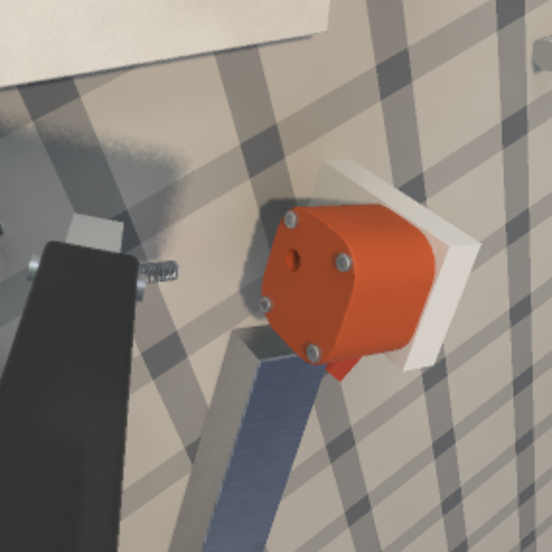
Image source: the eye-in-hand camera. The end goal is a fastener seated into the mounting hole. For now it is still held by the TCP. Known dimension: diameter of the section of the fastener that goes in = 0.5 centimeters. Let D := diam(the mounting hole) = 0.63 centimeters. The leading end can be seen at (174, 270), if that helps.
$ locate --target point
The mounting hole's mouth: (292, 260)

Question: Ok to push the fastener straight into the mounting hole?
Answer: Yes. It's lined up and straight, so guide it straight in.
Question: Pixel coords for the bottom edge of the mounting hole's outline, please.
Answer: (294, 272)
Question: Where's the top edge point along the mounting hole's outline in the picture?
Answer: (291, 248)
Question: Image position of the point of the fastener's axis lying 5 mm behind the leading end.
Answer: (157, 272)
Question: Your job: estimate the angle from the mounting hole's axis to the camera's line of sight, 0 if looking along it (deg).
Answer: 51°
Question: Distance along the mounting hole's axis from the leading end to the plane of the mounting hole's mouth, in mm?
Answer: 37.2 mm
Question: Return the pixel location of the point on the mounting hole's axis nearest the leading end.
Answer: (175, 270)
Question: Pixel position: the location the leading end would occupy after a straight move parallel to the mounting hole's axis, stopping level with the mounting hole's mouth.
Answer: (291, 260)
